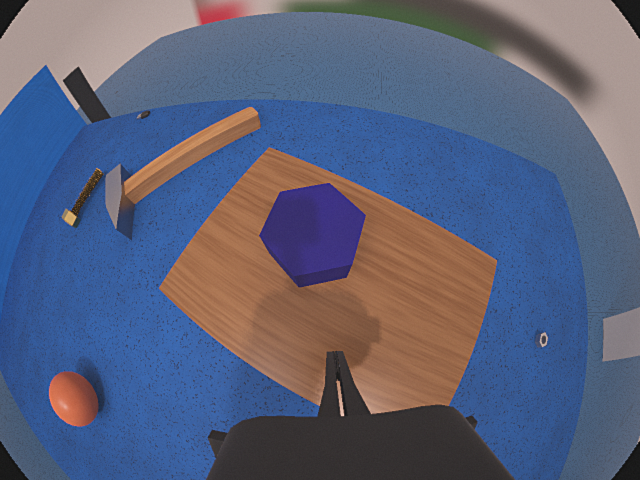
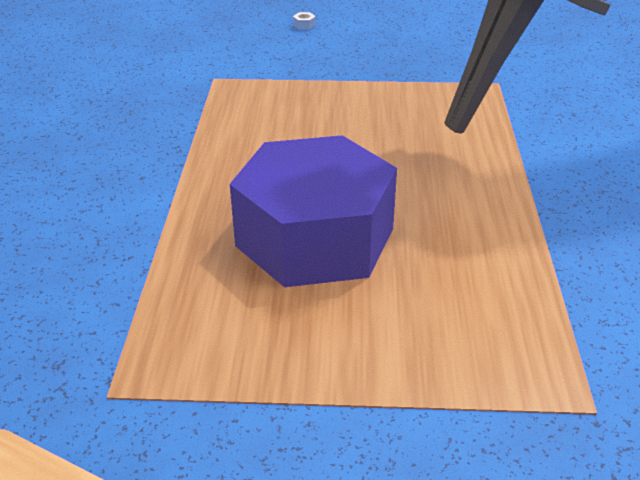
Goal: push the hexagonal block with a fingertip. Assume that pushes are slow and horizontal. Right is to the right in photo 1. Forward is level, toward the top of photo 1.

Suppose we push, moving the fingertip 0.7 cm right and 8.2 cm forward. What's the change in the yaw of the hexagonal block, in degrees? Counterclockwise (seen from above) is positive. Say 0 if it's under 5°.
14

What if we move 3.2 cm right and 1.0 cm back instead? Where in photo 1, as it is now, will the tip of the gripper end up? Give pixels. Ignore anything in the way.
[378, 365]

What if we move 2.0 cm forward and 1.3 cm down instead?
[333, 327]

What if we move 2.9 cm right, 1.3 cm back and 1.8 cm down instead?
[370, 367]

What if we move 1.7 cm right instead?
[358, 353]

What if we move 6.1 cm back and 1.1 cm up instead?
[335, 437]

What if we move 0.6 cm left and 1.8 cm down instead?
[325, 352]
